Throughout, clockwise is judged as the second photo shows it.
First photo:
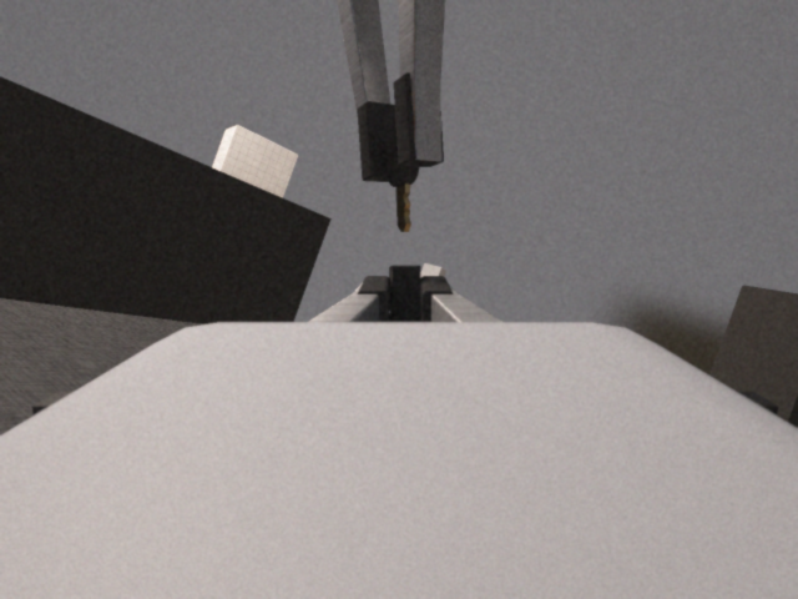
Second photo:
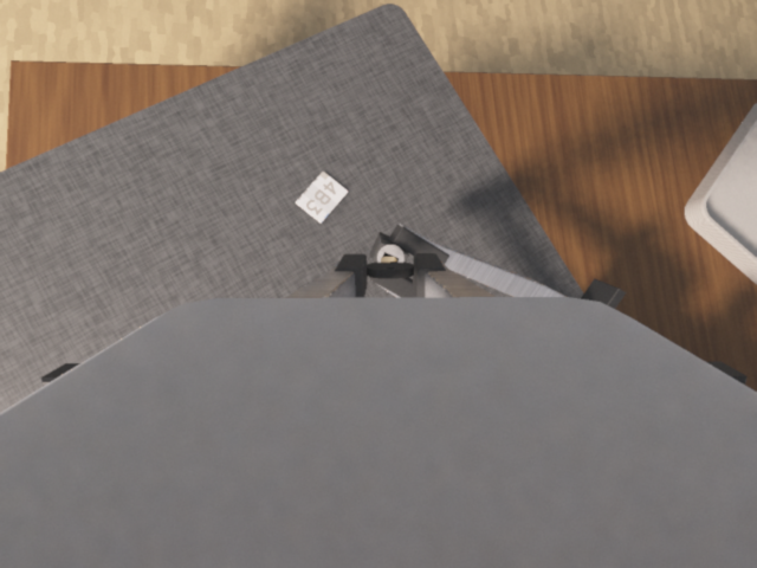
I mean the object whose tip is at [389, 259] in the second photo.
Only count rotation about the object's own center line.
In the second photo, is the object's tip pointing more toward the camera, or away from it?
away
